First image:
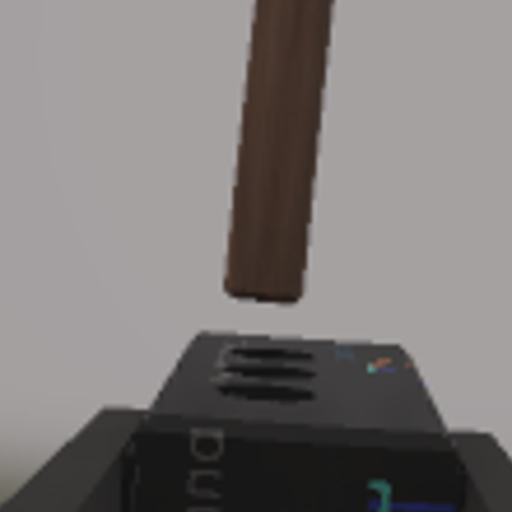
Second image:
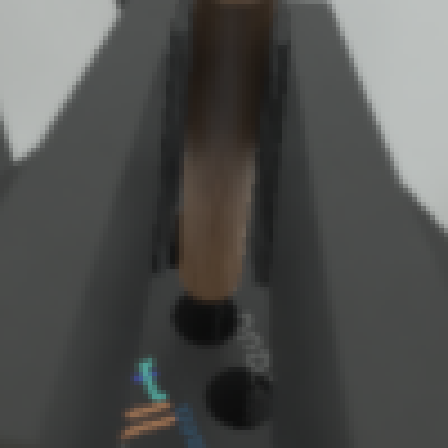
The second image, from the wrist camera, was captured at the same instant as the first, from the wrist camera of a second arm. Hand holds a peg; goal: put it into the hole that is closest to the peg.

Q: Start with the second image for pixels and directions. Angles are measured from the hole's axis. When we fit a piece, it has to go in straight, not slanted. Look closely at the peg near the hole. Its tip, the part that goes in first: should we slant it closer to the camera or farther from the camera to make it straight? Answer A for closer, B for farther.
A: A
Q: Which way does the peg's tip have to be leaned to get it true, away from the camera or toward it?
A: Toward
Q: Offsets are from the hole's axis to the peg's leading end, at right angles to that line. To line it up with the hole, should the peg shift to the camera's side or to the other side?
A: the camera's side
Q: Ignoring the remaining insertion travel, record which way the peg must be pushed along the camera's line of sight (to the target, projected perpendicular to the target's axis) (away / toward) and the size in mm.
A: Toward, 3 mm
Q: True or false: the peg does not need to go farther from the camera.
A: True
